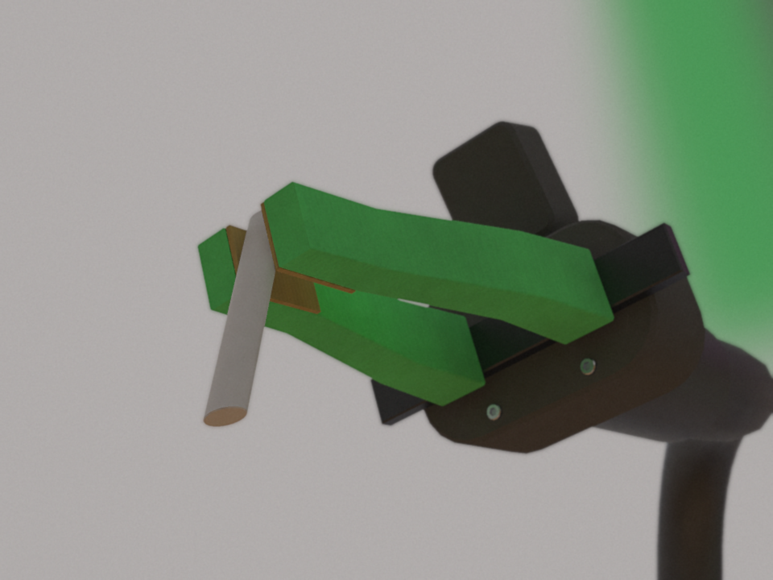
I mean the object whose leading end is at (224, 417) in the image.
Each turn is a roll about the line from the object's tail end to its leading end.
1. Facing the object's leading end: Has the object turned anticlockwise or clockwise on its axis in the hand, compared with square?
clockwise
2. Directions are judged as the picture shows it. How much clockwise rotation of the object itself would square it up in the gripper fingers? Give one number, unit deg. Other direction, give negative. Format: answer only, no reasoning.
-12
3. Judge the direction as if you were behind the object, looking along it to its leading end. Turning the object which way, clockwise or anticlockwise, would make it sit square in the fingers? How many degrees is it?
clockwise, 12 deg
